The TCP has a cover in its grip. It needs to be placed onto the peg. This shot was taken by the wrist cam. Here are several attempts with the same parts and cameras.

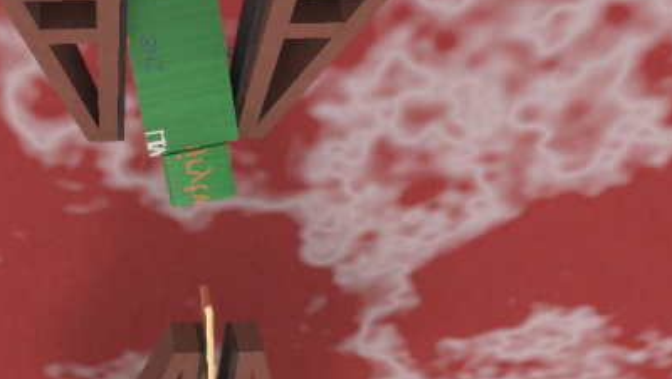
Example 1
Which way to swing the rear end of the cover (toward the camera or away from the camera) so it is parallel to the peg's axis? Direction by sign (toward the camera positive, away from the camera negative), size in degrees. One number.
-1.1

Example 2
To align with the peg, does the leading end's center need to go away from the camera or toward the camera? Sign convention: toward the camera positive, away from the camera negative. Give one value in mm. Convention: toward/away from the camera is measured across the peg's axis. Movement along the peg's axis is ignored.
1

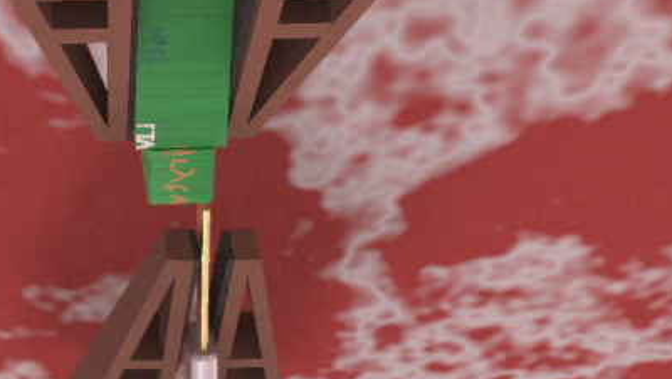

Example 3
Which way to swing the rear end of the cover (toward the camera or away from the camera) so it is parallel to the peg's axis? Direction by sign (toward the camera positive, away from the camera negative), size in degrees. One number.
4.7

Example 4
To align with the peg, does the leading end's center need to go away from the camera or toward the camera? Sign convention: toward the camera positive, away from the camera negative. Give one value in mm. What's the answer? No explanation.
1

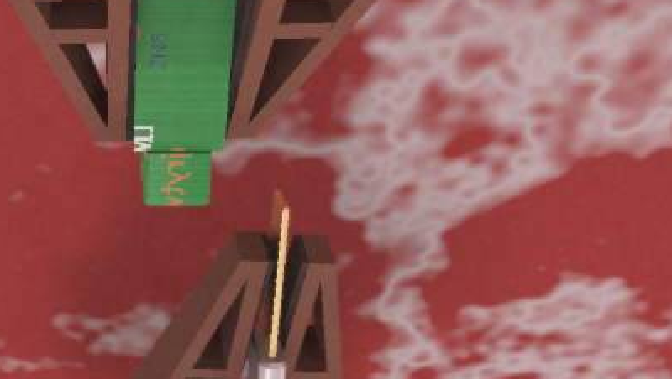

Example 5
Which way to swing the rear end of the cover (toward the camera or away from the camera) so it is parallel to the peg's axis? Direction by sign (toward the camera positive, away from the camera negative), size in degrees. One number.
-1.8

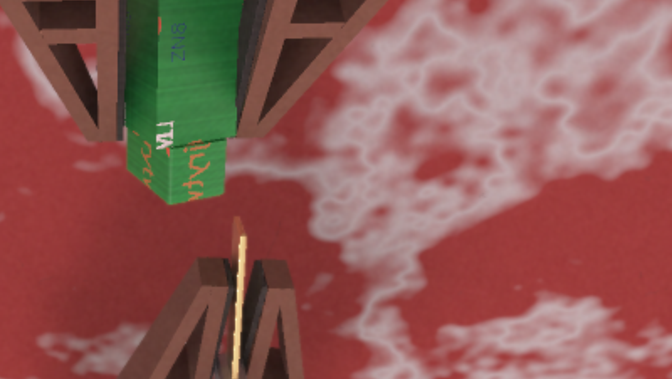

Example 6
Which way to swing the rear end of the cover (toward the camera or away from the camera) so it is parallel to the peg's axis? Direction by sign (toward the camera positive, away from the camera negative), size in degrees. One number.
2.6

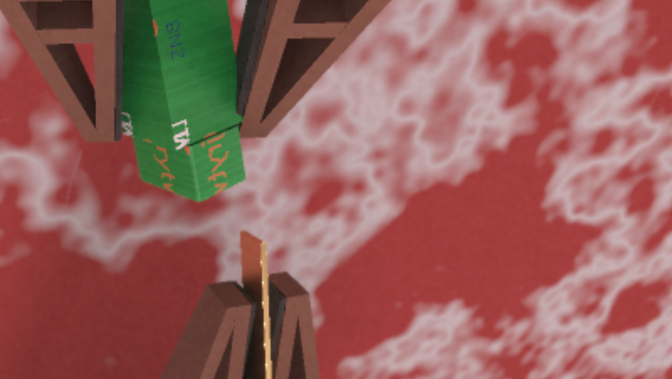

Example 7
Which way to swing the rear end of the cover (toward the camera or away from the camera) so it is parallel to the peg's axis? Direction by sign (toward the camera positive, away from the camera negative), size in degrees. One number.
-6.3

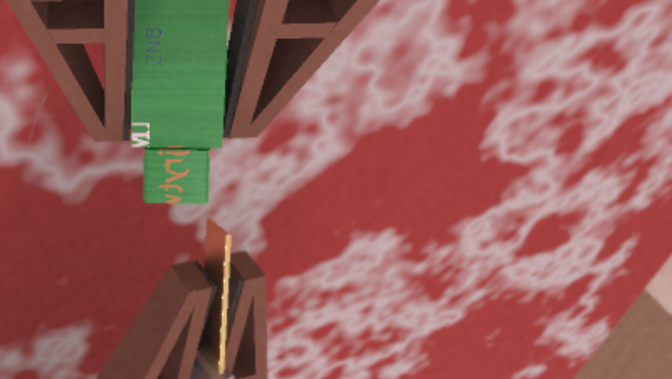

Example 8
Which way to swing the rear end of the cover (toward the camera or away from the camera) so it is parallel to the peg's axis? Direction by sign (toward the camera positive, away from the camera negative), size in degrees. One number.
0.0

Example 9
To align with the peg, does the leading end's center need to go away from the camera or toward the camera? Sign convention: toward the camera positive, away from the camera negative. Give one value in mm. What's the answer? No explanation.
-4

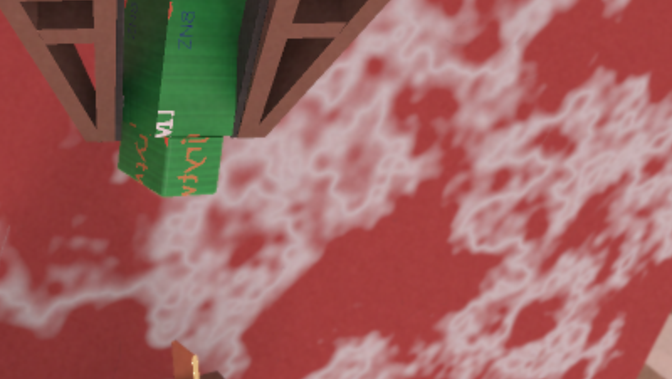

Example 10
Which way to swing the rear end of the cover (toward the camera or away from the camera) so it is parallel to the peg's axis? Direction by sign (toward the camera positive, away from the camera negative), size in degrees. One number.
1.8

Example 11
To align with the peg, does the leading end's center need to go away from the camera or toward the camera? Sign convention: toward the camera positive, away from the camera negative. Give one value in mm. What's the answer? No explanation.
2

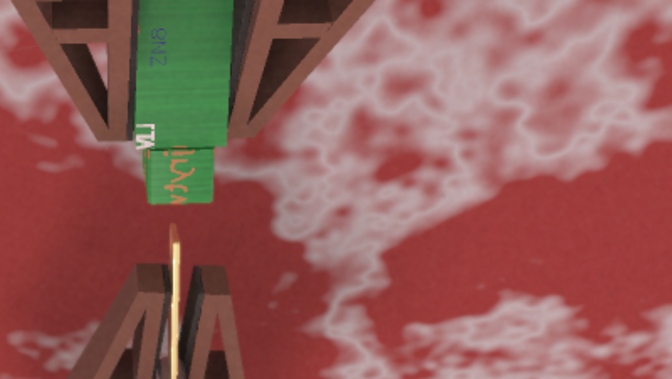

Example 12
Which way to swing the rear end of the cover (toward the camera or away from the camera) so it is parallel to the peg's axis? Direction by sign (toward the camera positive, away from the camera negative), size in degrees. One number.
0.0

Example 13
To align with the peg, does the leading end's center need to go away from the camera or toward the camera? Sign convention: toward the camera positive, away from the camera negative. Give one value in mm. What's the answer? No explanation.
0
